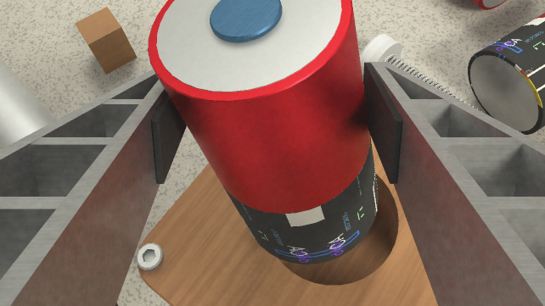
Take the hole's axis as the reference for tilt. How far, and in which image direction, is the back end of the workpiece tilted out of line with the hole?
6° to the left

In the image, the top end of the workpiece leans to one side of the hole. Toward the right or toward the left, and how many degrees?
Toward the left, 6°

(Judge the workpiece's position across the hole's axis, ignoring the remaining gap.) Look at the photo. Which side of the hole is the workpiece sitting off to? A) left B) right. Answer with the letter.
A

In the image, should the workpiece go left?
No

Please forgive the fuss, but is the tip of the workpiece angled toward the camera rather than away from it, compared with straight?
Yes
